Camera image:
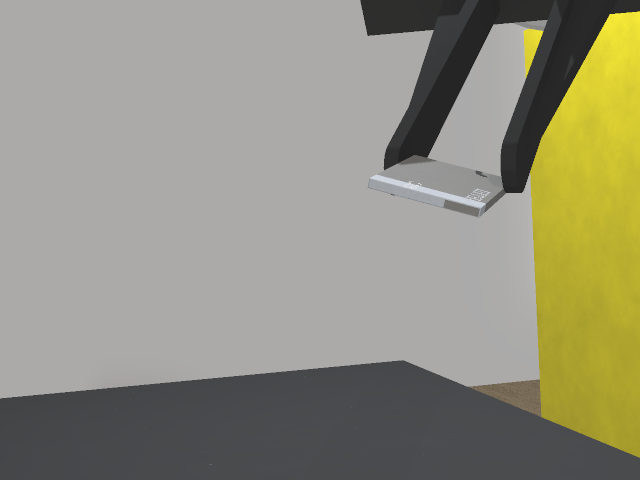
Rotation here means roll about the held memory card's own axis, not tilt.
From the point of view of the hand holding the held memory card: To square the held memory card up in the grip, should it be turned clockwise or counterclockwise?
clockwise
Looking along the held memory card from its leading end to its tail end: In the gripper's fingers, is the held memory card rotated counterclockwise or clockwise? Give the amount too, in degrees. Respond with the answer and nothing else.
15.9° clockwise
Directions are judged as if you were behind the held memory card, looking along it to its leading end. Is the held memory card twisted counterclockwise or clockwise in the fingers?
counterclockwise
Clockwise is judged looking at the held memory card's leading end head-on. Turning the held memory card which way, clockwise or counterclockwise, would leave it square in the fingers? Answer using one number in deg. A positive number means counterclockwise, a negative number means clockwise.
+15.9
